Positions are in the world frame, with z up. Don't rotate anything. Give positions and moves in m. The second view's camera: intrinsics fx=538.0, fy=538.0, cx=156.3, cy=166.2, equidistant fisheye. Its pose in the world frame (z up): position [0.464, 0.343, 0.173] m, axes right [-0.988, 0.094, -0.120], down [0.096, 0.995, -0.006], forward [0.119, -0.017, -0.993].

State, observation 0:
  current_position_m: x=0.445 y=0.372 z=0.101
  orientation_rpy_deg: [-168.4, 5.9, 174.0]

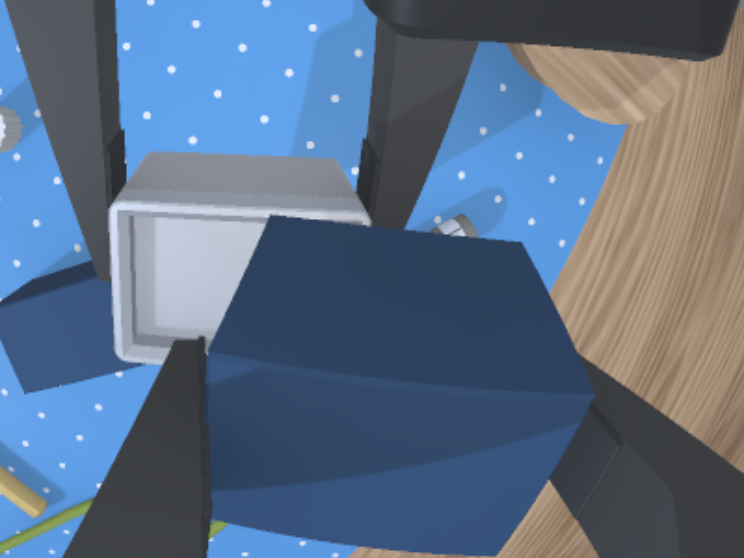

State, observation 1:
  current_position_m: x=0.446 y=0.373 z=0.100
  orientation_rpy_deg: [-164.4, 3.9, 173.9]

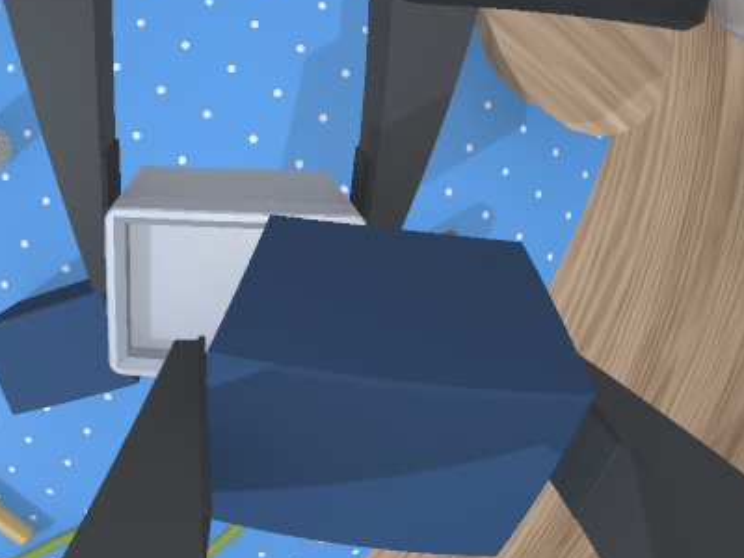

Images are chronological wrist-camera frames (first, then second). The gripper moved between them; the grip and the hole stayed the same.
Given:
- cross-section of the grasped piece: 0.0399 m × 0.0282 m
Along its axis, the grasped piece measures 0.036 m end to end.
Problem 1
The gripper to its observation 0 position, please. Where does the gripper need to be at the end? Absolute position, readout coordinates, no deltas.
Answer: x=0.445 y=0.372 z=0.101
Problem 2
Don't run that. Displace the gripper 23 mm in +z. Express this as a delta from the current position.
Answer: x=0.000 y=0.000 z=0.023
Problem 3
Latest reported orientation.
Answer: [-164.4, 3.9, 173.9]
